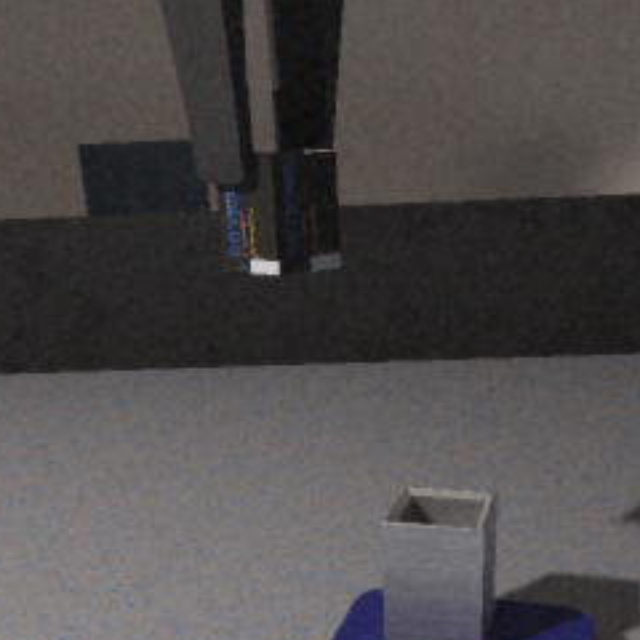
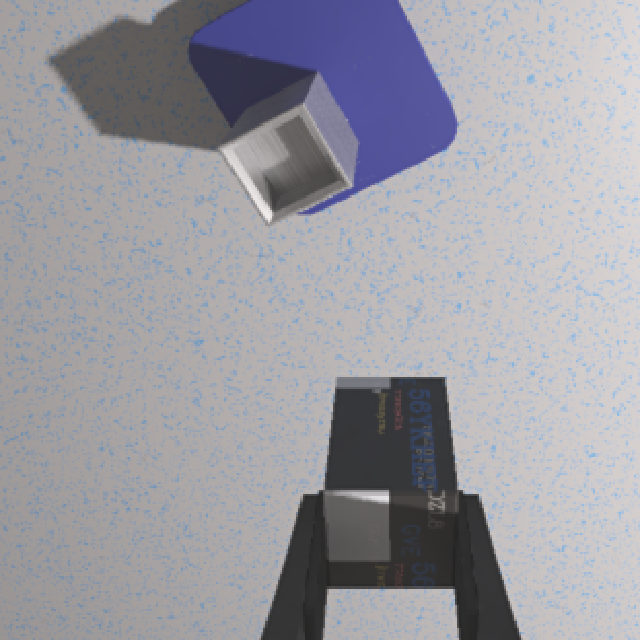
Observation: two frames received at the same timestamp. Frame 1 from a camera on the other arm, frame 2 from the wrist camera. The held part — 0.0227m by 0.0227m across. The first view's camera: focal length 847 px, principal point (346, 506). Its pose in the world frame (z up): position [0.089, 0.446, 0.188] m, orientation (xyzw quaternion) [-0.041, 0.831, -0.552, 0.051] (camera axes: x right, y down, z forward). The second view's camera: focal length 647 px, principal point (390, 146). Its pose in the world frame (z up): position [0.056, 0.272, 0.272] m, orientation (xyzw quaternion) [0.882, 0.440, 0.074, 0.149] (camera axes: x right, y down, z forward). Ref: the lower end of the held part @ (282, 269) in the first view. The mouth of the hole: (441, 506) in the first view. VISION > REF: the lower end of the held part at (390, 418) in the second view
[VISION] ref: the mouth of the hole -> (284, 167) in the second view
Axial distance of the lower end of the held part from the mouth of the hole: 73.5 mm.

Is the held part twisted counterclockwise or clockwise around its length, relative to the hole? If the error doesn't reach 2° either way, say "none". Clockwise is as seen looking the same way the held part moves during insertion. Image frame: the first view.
Clockwise
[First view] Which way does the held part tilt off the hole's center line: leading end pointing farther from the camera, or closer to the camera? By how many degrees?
0.0°
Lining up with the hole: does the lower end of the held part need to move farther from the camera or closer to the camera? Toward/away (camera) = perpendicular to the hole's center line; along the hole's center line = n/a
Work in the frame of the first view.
Farther
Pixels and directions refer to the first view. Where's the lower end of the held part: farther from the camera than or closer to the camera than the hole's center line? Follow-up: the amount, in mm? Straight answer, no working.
3.4 mm closer
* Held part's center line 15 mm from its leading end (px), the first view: (278, 211)
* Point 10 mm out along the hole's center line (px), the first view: (441, 476)
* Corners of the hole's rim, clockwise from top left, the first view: (411, 489), (486, 494), (474, 525), (394, 518)
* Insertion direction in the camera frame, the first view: [0.04, 0.92, 0.39]
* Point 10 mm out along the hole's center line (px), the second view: (279, 180)
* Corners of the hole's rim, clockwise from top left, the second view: (230, 152), (299, 117), (338, 183), (271, 216)
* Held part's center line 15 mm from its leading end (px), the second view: (390, 474)
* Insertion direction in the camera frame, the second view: [0.00, -0.33, 0.94]
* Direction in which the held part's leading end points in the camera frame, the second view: [0.00, -0.33, 0.94]
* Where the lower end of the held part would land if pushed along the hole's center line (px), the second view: (390, 253)
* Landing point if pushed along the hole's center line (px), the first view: (299, 515)
